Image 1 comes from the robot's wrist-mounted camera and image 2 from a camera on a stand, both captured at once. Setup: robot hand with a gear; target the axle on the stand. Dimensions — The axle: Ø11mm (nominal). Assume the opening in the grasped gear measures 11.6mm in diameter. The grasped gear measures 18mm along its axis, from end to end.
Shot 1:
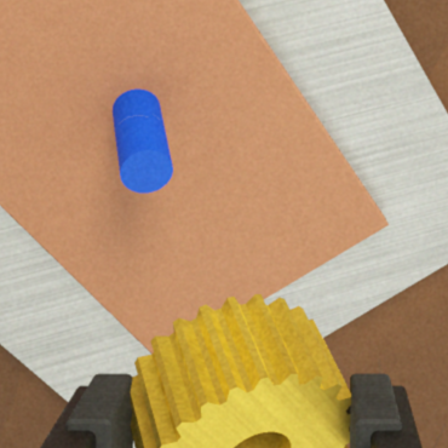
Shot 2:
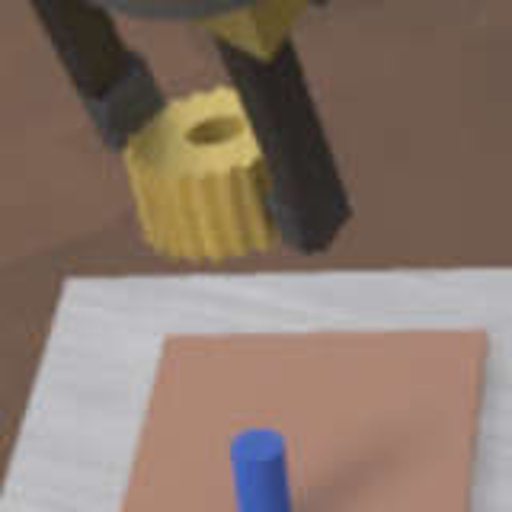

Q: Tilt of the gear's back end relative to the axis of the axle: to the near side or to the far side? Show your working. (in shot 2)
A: If it were straight, the gear would be seen about 58° from end-on
It's seen about 62° from end-on
Its back end leans 62 - 58 = 4° to the far side, so its leading end points to the near side
Answer: Far side

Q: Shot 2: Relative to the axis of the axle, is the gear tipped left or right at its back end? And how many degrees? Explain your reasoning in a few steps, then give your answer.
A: Leading end at (233, 212)
10 mm back along its center line: (223, 166)
If it were straight, that would be at (228, 167)
The difference has a component of 4.3 px left
At about 5.24 px/mm, that's 4.3 / 5.24 = 0.8 mm
Its back end leans asin(0.8 / 10) = 5° that way, so its leading end points right
Answer: 5 deg left

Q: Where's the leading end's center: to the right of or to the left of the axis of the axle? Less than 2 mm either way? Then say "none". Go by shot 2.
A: none

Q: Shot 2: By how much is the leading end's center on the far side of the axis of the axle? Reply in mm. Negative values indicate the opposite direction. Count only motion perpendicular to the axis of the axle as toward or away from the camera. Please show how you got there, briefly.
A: Shot 2: leading end at (233, 212), axle at (256, 445)
Shot 1: leading end at (225, 373), axle at (146, 171)
Let g be the gap along the axis, d the offset away from shot 2's camera, and s the offset to the right in shot 2
s ≈ 1.3 mm
In shot 2 it looks 44.9 mm out along the axis: 0.8 g + 0.61 d = 44.9
In shot 1 it looks 7.7 mm across the axis (right is positive): 0.61 d - 0.8 s = 7.7
Solving: g = 45.2 mm, d = 14.3 mm
Answer: 14.3

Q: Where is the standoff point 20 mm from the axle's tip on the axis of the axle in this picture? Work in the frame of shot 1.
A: (157, 234)

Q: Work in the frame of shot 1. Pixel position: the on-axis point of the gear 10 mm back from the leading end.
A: (243, 419)

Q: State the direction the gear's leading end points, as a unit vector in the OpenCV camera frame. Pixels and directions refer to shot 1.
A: [-0.35, -0.45, 0.82]

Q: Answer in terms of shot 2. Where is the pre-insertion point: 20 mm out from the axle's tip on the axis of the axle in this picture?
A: (246, 364)

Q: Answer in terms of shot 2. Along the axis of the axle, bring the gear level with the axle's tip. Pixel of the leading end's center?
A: (257, 401)

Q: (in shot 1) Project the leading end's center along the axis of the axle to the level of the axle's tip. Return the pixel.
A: (189, 210)

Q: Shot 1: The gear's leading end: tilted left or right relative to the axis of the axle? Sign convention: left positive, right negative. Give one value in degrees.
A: 6

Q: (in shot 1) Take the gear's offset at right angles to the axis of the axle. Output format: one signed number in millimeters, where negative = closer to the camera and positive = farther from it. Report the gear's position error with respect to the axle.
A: 12.6

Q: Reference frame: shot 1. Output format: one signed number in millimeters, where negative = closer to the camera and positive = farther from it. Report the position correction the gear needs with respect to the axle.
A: -12.6
